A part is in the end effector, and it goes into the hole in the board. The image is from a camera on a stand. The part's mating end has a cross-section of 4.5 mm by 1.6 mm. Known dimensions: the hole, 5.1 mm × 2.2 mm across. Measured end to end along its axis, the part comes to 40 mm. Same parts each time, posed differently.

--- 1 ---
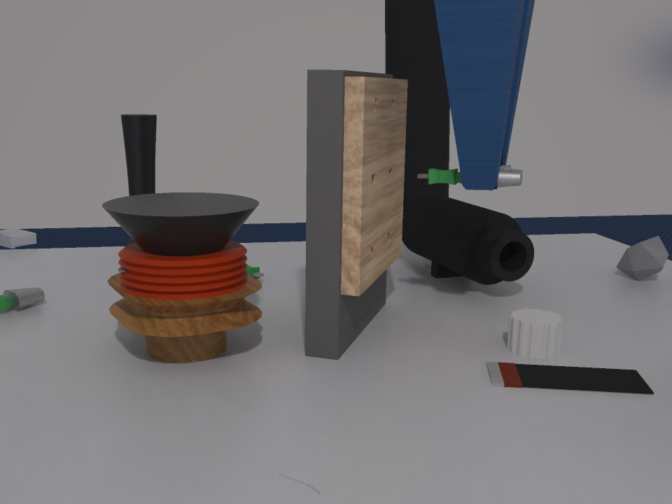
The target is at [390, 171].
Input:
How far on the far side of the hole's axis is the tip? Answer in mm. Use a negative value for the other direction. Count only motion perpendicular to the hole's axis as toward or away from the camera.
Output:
0.1
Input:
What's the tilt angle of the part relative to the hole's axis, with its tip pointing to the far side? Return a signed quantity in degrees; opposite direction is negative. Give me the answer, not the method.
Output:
3

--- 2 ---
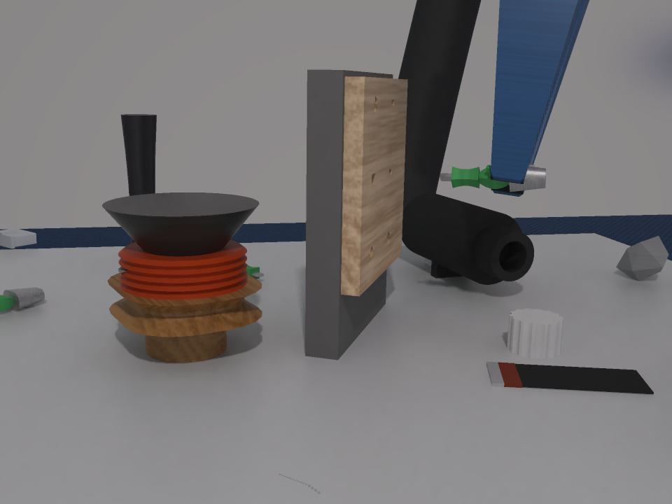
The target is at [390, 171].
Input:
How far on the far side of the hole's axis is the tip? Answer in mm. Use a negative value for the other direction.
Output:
-0.5
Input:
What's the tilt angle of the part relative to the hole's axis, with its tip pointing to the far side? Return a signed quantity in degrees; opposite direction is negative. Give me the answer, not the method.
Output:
1

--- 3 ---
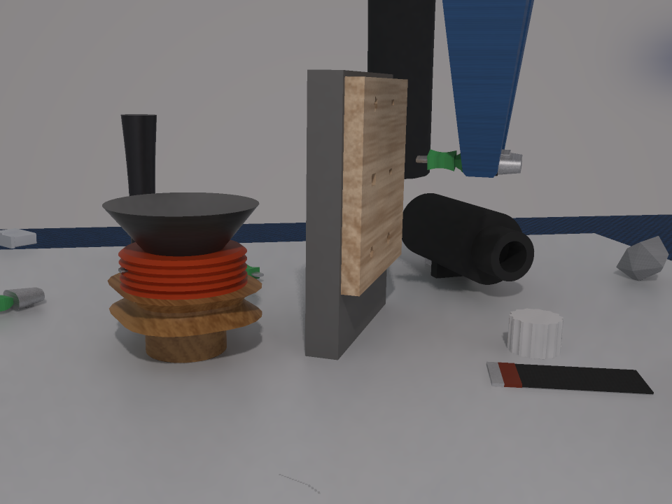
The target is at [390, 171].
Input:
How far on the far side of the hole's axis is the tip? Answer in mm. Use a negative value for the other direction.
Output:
-3.7
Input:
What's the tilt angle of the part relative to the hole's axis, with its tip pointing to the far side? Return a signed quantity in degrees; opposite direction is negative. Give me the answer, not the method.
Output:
0

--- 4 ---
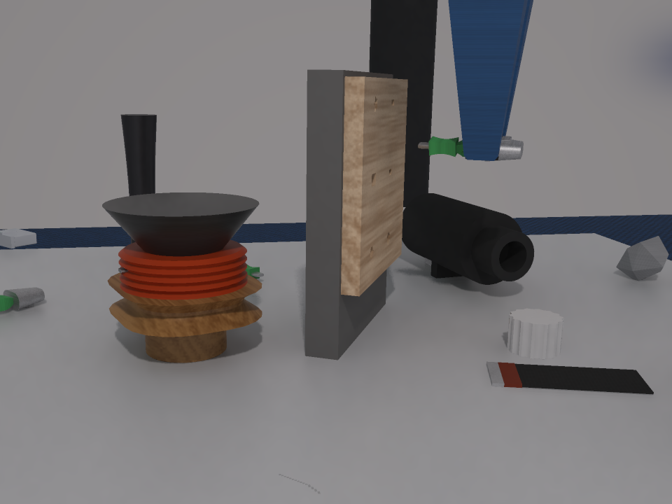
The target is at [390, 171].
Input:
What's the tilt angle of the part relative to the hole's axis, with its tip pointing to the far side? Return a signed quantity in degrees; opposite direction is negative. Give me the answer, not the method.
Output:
3

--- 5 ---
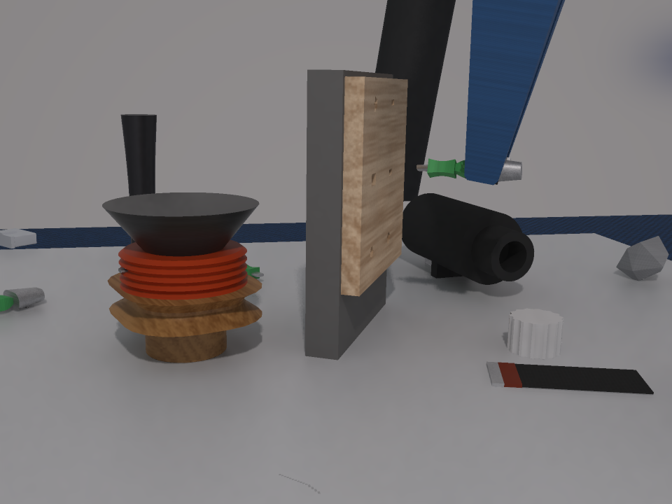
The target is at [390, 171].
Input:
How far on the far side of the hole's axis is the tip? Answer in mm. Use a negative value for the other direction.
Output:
-2.8
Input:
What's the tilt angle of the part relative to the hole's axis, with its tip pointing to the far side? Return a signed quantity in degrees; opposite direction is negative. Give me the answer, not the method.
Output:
1

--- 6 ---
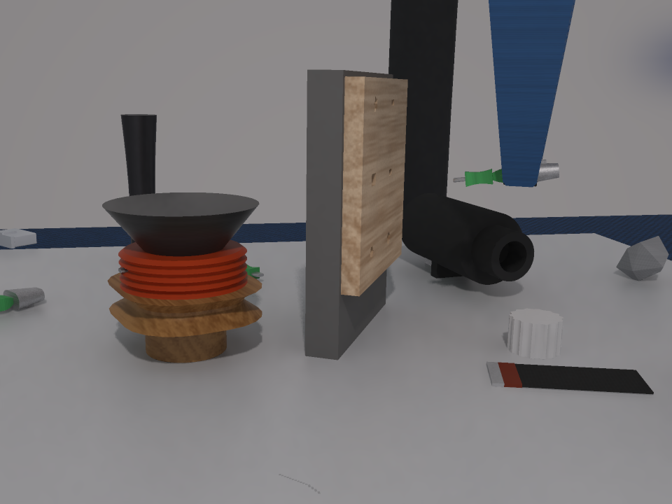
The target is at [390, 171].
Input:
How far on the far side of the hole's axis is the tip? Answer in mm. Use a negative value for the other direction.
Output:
2.9
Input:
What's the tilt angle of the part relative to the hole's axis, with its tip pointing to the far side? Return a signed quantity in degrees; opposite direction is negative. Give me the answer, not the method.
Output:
-4

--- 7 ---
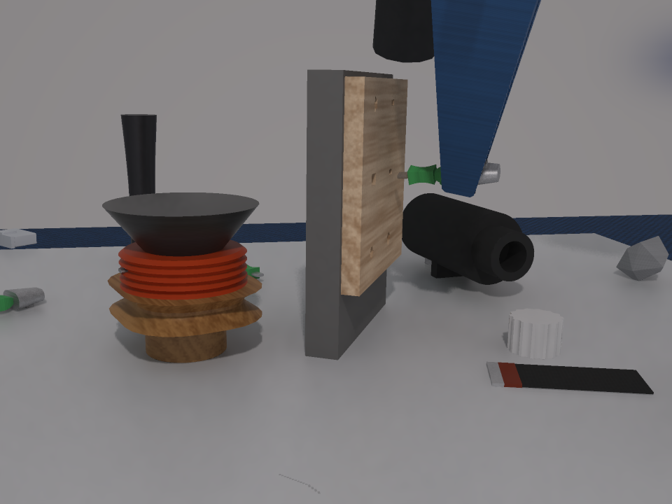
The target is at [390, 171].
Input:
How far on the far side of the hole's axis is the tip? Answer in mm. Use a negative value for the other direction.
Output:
1.8
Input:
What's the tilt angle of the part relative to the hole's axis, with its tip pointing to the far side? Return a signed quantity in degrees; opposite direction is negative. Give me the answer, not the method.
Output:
4

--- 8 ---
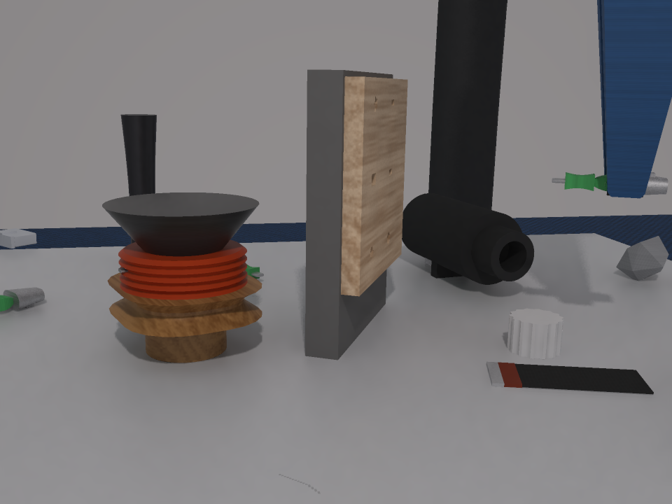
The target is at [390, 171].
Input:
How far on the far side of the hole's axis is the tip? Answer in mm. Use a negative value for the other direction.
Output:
0.0
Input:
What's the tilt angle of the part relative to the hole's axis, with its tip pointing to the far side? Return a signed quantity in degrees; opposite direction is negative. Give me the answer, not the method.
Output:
0
